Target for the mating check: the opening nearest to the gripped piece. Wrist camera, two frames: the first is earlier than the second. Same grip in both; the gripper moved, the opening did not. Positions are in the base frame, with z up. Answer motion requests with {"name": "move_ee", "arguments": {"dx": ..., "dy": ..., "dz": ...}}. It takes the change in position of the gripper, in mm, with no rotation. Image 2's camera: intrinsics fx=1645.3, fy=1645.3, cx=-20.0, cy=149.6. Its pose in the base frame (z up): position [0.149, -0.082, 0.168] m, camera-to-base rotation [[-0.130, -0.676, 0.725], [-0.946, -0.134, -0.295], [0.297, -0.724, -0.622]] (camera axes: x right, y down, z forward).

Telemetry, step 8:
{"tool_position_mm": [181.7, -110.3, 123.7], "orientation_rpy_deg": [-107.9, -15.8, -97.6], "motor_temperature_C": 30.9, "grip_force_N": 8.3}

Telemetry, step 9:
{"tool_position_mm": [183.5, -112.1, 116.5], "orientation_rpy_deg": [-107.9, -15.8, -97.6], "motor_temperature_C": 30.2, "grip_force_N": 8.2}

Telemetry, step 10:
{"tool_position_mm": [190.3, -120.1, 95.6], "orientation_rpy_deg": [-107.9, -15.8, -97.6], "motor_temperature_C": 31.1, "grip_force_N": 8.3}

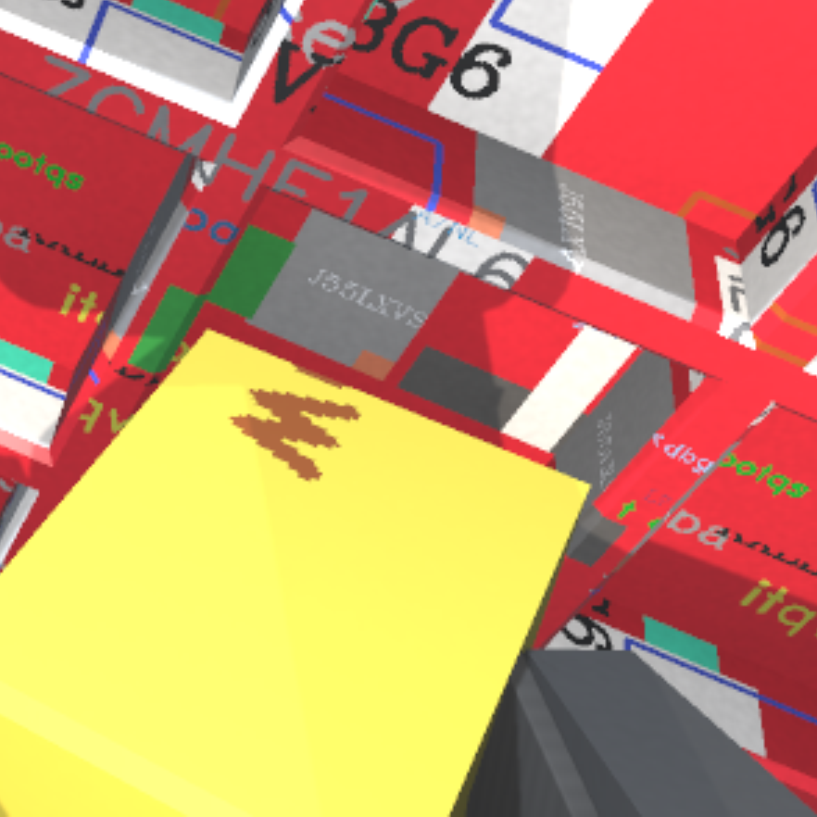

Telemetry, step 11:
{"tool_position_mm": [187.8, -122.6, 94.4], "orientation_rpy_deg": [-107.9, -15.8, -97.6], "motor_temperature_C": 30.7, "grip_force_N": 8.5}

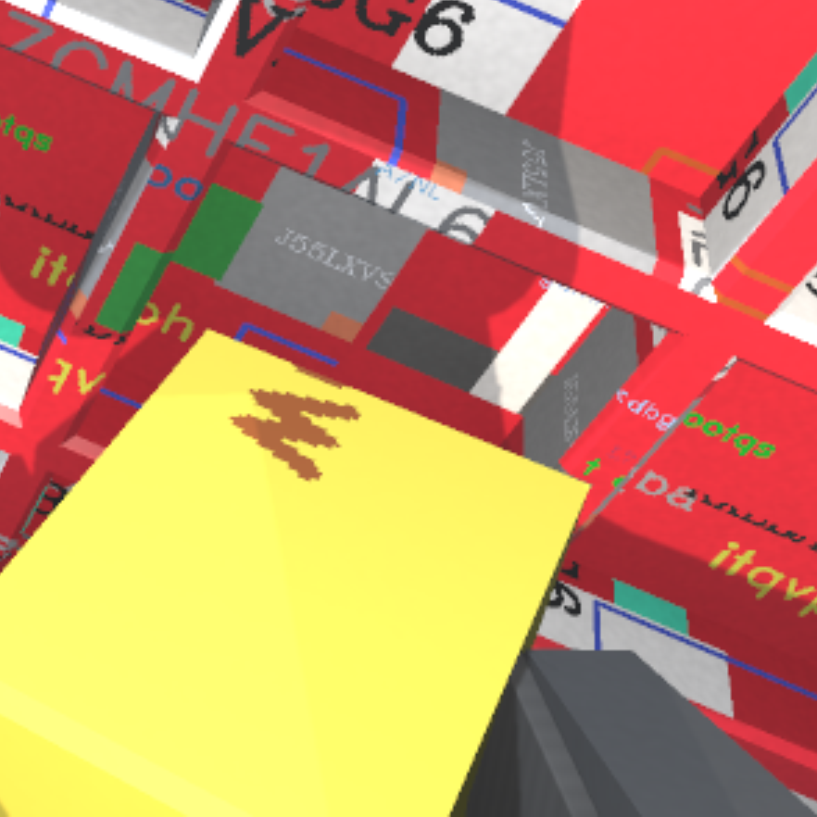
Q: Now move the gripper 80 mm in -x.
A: {"name": "move_ee", "arguments": {"dx": -80.0, "dy": 0.0, "dz": 0.0}}

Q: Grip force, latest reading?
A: 8.5 N

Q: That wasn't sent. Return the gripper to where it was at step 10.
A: {"name": "move_ee", "arguments": {"dx": 2.5, "dy": 2.5, "dz": 1.2}}
